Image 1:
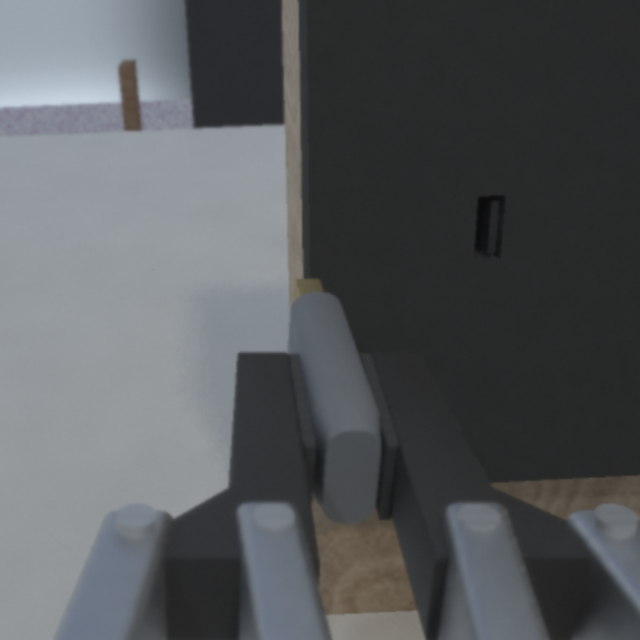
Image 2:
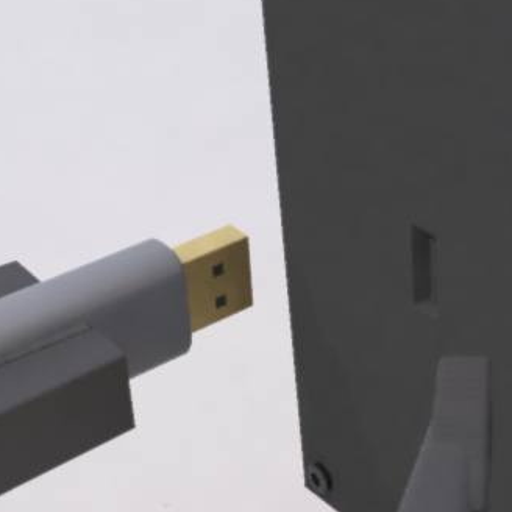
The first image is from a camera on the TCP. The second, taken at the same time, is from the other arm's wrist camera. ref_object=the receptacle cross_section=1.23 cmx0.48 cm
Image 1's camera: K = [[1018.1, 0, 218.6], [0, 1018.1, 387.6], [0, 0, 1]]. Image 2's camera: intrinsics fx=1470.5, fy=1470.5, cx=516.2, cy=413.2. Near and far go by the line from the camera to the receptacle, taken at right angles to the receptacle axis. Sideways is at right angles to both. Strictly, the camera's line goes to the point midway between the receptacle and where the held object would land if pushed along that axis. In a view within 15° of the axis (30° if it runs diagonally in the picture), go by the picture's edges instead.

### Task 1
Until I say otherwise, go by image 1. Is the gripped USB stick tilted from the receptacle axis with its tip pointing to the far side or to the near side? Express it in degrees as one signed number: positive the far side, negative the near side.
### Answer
-1
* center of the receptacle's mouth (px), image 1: (489, 229)
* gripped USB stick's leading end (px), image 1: (305, 310)
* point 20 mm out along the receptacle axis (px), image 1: (519, 271)
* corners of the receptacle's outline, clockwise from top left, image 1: (477, 196), (505, 194), (500, 261), (473, 262)
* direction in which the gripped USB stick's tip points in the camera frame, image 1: [-0.04, -0.48, 0.88]
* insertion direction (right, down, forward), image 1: [-0.01, -0.48, 0.88]
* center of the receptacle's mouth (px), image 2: (424, 272)
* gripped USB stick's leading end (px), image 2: (242, 265)
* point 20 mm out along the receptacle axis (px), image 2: (297, 328)
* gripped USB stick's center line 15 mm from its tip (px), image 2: (153, 303)
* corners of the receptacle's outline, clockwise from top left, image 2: (410, 223), (435, 237), (437, 320), (413, 306)
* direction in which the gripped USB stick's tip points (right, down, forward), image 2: [0.71, -0.41, 0.57]
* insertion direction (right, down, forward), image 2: [0.73, -0.39, 0.56]
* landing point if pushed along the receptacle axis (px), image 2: (278, 250)
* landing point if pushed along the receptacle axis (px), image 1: (302, 296)
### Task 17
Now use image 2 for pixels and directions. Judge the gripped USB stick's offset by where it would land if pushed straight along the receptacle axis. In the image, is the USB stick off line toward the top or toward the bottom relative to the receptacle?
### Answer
Toward the top
